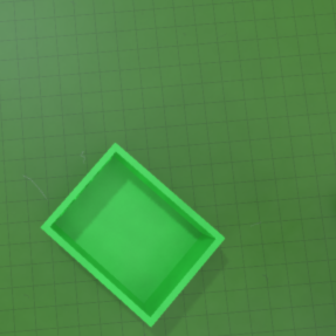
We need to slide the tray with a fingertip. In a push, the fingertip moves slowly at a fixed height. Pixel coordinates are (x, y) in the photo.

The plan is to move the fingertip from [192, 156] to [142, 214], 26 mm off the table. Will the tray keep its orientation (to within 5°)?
Yes
